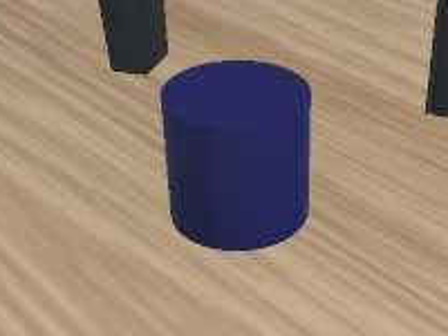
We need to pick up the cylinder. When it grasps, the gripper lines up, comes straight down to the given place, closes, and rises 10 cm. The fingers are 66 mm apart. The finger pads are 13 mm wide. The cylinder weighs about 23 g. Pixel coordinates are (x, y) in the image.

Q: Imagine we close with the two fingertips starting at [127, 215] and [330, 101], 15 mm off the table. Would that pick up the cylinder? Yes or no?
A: Yes
